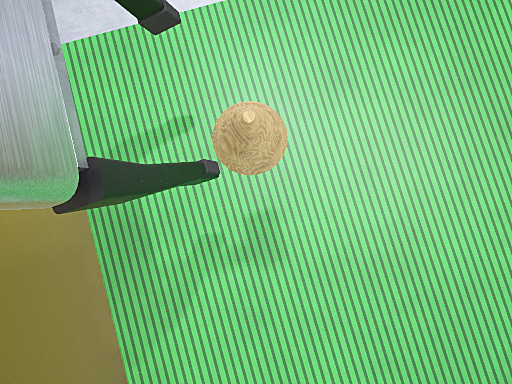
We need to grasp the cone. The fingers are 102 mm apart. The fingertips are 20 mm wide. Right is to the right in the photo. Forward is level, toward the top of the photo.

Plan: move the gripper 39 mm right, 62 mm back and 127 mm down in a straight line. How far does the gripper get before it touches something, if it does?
About 103 mm
